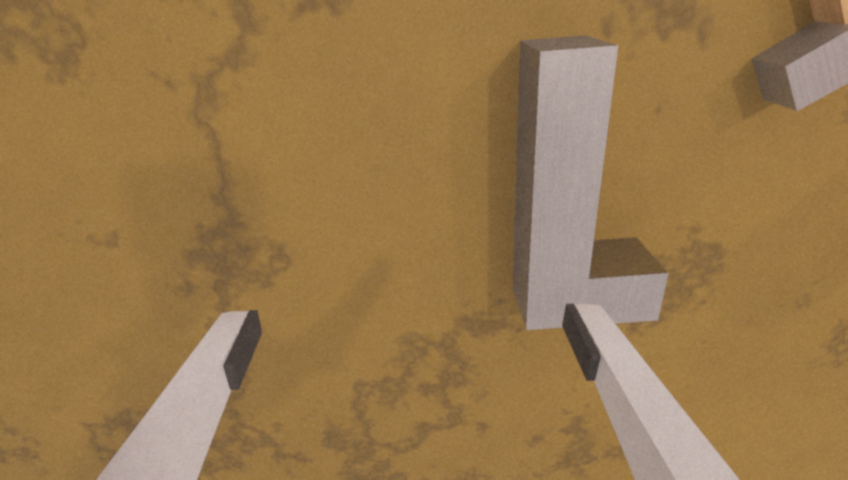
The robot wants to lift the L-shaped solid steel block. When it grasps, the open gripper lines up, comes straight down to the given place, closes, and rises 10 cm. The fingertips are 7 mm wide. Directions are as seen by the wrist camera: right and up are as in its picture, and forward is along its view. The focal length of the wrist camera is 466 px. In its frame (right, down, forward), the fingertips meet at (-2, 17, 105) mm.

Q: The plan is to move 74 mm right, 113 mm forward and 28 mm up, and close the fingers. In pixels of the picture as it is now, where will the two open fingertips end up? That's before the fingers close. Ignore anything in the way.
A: (504, 218) and (648, 216)

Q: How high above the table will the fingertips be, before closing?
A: 18 mm

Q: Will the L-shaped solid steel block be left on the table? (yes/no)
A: no
